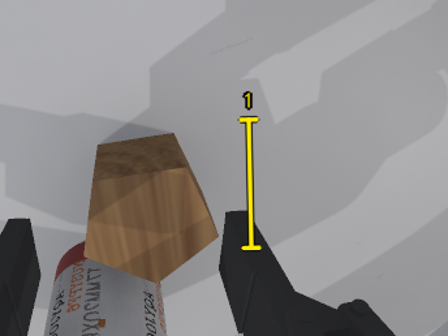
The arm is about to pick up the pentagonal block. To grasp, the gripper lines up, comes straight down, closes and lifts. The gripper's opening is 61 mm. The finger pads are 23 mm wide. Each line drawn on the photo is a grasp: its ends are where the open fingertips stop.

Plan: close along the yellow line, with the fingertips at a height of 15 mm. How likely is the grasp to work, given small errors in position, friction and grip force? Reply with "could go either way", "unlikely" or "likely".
unlikely
